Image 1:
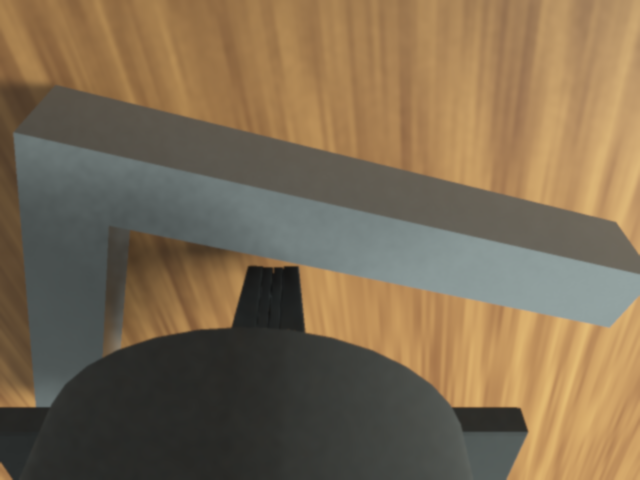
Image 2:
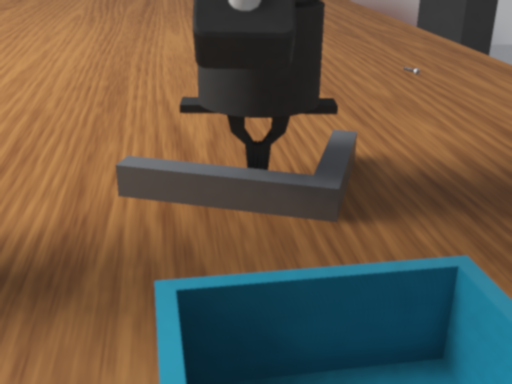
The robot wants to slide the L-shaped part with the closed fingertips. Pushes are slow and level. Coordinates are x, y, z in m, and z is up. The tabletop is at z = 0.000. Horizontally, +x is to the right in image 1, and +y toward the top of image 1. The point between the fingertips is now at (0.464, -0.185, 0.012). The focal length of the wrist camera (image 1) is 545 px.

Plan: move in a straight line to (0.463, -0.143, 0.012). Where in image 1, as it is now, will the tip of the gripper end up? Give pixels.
(258, 136)

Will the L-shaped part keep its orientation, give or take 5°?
No.
